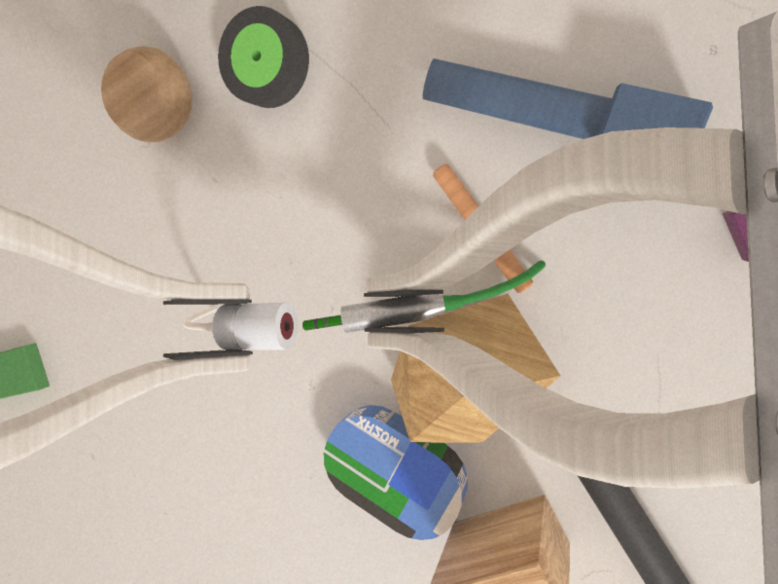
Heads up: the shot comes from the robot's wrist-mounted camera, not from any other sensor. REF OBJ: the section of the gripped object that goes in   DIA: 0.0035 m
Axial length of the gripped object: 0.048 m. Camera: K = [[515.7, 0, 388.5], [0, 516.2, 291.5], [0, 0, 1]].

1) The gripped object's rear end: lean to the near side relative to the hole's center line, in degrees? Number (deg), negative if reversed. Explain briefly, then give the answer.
If it were straight, the gripped object would be seen about 63° from end-on
It's seen about 75° from end-on
Its rear end leans 75 - 63 = 12° to the far side, so its tip points to the near side
Answer: -12
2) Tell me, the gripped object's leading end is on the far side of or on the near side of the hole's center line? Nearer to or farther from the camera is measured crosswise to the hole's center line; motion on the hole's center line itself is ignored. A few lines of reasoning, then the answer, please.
Tip at (303,325), hole at (287,326)
Gap along the axis ≈ 3.0 mm
Pushed straight in, it lands at (295,326)
Its miss has a component of 8.2 px to the far side
Scale that way ≈ 1.45 px/mm
Offset = 8.2 / 1.45 = 5.7 mm
Answer: Far side
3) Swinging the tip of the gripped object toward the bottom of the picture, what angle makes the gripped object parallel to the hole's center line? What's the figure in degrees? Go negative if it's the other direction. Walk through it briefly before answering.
Tip at (303,325)
30 mm back along its center line: (391,312)
If it were straight, that would be at (388,324)
The difference has a component of 12.8 px toward the top of the picture
At about 3.08 px/mm, that's 12.8 / 3.08 = 4.2 mm
Its rear end leans asin(4.2 / 30) = 8° that way, so its tip points toward the bottom of the picture
Answer: -8
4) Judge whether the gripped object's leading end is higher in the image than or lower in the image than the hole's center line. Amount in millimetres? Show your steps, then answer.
Tip at (303,325), hole at (287,326)
Gap along the axis ≈ 3.0 mm
Pushed straight in, it lands at (295,326)
Its miss has a component of 0.1 px toward the bottom of the picture
Scale that way ≈ 3.02 px/mm
Offset = 0.1 / 3.02 = 0.0 mm
Answer: 0.0 mm
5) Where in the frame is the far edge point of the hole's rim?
(289,325)
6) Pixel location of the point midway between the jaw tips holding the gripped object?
(381,312)
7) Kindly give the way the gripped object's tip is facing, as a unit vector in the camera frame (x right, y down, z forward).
[-0.98, 0.16, 0.09]
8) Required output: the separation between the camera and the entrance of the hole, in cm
17.2 cm
